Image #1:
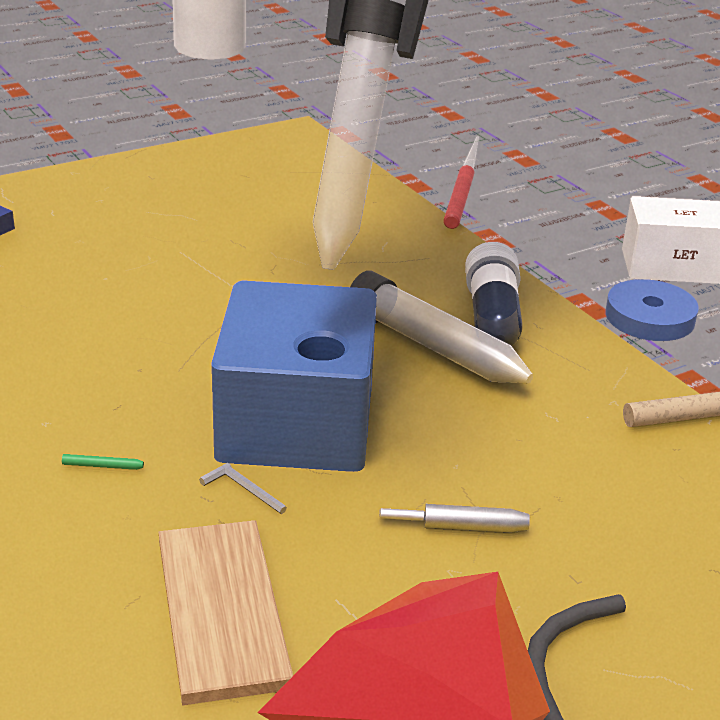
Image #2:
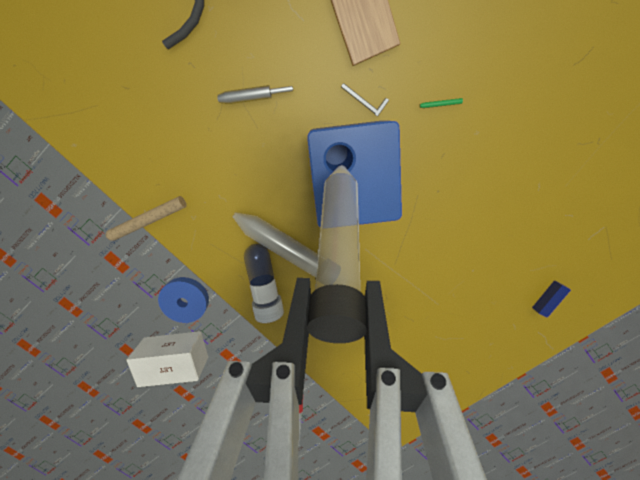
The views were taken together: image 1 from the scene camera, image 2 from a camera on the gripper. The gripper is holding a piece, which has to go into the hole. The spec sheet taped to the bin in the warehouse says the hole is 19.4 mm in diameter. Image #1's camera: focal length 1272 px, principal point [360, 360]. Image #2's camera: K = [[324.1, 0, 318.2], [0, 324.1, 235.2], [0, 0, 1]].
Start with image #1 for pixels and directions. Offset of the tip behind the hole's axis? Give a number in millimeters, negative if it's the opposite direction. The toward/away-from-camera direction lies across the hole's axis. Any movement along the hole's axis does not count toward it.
1.7
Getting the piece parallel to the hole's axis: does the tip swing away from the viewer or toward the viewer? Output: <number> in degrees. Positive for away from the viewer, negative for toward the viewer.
26
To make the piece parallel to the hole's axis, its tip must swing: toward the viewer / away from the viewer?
Away
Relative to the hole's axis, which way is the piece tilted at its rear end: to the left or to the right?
Right
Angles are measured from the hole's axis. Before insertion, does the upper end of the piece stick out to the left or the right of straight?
right
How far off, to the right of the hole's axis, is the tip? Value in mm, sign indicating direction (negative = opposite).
1.7
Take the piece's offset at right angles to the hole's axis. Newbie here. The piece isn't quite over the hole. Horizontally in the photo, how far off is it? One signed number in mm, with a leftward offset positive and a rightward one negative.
-1.7 mm
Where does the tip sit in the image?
[327, 268]
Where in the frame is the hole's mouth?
[321, 345]
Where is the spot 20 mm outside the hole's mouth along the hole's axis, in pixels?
[322, 303]
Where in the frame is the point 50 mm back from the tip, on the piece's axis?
[351, 142]
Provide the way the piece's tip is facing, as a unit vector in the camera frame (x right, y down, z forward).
[-0.19, 0.98, 0.12]
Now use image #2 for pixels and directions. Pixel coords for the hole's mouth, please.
[339, 159]
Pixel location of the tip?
[341, 169]
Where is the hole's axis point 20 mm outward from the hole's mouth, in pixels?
[341, 162]
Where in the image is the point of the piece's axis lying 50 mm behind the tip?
[339, 228]
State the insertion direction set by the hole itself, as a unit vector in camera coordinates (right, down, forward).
[-0.01, -0.34, 0.94]
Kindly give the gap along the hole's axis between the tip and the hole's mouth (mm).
34.7 mm
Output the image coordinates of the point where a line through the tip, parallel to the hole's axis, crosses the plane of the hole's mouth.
[337, 161]
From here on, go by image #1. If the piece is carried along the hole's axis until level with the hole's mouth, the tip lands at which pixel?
[325, 343]
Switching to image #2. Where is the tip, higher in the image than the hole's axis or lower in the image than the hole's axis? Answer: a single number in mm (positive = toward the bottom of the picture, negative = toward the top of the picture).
2.0
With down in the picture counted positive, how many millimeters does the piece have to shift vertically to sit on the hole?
-2.0 mm
